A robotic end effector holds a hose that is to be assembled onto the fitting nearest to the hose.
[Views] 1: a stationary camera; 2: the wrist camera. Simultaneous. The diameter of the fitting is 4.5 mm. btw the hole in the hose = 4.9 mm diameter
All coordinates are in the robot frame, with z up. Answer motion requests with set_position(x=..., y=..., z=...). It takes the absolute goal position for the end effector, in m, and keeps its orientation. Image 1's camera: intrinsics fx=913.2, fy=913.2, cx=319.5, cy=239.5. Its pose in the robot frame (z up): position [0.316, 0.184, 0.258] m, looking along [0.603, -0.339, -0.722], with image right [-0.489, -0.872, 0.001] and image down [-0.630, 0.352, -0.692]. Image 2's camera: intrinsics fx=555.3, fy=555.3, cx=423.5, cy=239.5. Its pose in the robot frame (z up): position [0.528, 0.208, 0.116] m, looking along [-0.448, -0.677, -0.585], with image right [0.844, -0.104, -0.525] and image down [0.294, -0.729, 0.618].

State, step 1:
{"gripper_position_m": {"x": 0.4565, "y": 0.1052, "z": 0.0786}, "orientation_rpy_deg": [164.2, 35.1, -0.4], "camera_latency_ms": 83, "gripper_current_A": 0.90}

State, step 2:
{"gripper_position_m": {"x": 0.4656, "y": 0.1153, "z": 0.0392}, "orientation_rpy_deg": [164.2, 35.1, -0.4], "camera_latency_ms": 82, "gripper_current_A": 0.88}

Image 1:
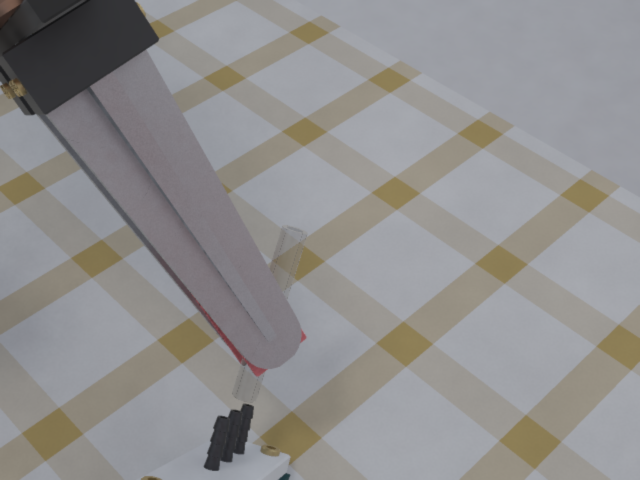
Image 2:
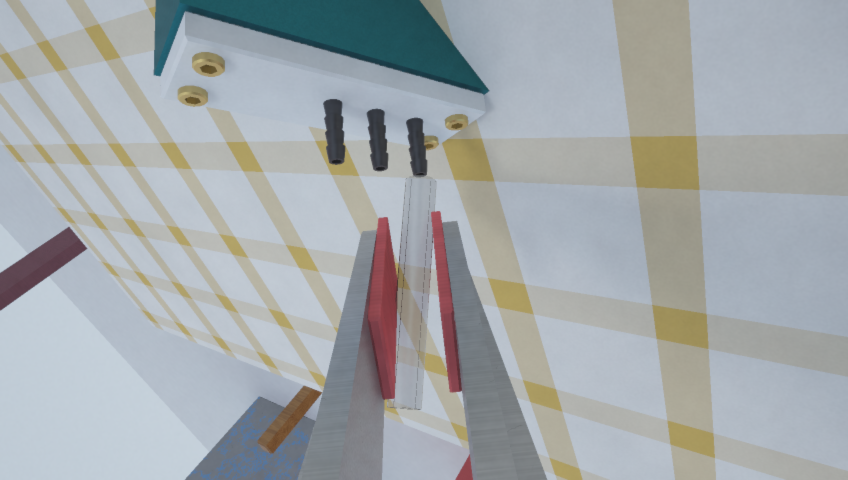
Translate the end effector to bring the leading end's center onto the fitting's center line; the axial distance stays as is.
set_position(x=0.4649, y=0.1137, z=0.0384)
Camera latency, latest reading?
82 ms
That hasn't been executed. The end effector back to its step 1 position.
set_position(x=0.4565, y=0.1052, z=0.0786)
